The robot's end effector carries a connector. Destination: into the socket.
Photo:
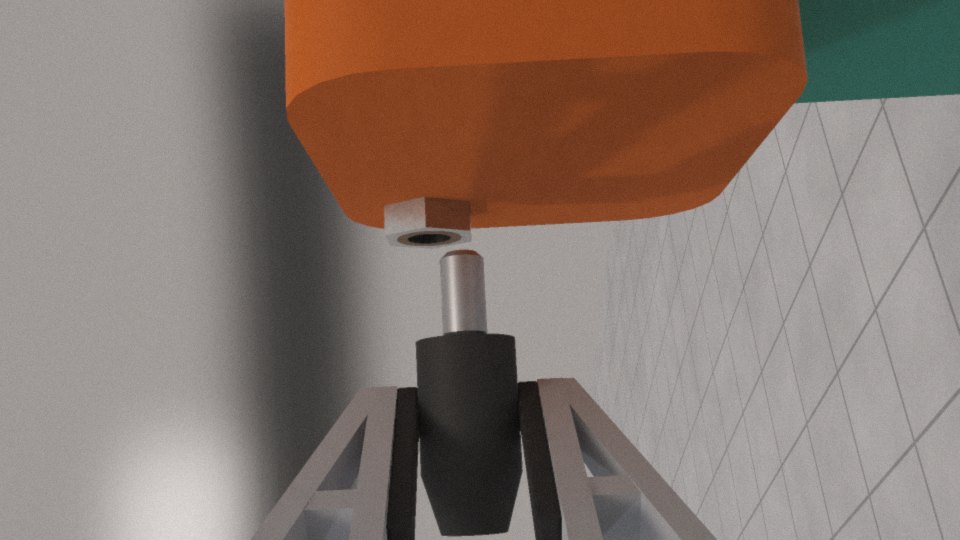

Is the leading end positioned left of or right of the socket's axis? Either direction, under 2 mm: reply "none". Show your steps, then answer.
Leading end at [461, 252], socket at [429, 238]
Gap along the axis ≈ 3.5 mm
Pushed straight in, it lands at [459, 225]
Its miss has a component of 31.2 px right
Scale that way ≈ 7.77 px/mm
Offset = 31.2 / 7.77 = 4.0 mm
Answer: right

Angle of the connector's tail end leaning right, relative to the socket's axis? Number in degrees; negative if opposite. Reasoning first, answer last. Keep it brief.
Leading end at [461, 252]
30 mm back along its center line: [472, 498]
If it were straight, that would be at [472, 498]
The difference has a component of 0.0 px left
At about 8.39 px/mm, that's 0.0 / 8.39 = 0.0 mm
Its tail end leans asin(0.0 / 30) = 0° that way
Answer: 0

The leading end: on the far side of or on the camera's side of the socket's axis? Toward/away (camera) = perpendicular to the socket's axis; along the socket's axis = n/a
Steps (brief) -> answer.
Leading end at [461, 252], socket at [429, 238]
Gap along the axis ≈ 3.5 mm
Pushed straight in, it lands at [459, 225]
Its miss has a component of 11.5 px towards the camera
Scale that way ≈ 1.81 px/mm
Offset = 11.5 / 1.81 = 6.4 mm
Answer: camera's side
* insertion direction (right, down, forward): [-0.05, -0.98, 0.19]
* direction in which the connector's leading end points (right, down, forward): [-0.05, -0.98, 0.19]
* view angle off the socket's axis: 77 degrees
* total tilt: 0 degrees
